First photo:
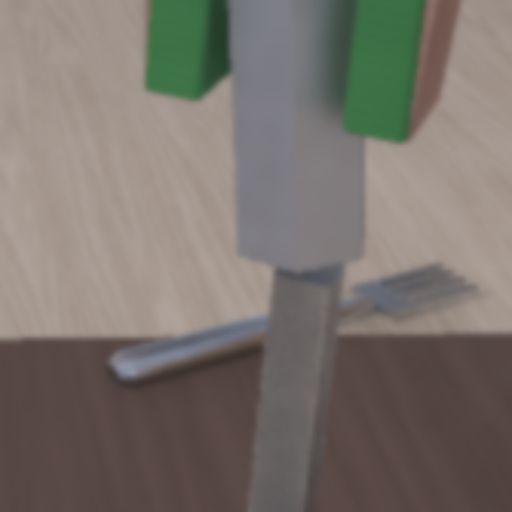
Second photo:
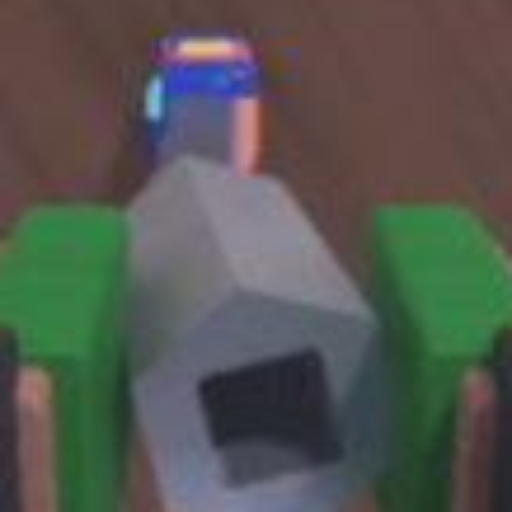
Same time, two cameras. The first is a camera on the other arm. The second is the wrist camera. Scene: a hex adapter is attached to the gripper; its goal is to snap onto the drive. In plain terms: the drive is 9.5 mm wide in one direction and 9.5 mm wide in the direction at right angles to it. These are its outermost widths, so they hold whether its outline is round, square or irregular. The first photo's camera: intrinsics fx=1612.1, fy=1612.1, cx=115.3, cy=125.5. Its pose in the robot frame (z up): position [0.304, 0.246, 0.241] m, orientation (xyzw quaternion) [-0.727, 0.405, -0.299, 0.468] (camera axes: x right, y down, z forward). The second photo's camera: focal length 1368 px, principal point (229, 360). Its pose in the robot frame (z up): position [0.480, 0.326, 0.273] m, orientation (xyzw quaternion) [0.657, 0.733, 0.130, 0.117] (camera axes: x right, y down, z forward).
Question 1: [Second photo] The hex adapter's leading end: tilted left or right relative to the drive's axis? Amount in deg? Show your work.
Leading end at (205, 251)
30 mm back along its center line: (240, 342)
If it were straight, that would be at (200, 341)
The difference has a component of 40.4 px right
At about 11.18 px/mm, that's 40.4 / 11.18 = 3.6 mm
Its back end leans asin(3.6 / 30) = 7° that way, so its leading end points left
Answer: 7° left
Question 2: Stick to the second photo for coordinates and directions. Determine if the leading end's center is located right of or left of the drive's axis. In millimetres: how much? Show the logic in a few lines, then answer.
Leading end at (205, 251), drive at (190, 238)
Gap along the axis ≈ 3.7 mm
Pushed straight on, it lands at (206, 242)
Its miss has a component of 16.4 px right
Scale that way ≈ 8.9 px/mm
Offset = 16.4 / 8.9 = 1.8 mm
Answer: 1.8 mm right
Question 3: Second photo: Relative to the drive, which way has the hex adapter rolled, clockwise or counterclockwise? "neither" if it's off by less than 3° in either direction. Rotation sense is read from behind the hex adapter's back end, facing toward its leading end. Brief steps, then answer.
Across its leading end, its midline runs from (120, 273) to (291, 228)
Matched to the drive, that would run from (117, 253) to (293, 248)
So it's rolled about 13° counterclockwise
Answer: counterclockwise
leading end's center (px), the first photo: (301, 243)
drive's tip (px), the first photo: (309, 268)
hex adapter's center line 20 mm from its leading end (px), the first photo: (299, 125)
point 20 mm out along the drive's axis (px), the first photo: (322, 152)
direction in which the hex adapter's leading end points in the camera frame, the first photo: [0.05, 0.94, 0.33]
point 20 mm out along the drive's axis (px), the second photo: (184, 291)
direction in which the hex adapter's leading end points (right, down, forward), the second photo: [-0.12, -0.35, 0.93]
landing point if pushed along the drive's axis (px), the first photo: (299, 264)
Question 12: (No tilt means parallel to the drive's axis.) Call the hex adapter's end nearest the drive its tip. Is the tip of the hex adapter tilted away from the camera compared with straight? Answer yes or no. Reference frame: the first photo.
no
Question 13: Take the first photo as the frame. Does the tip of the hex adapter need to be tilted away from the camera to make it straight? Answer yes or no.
yes
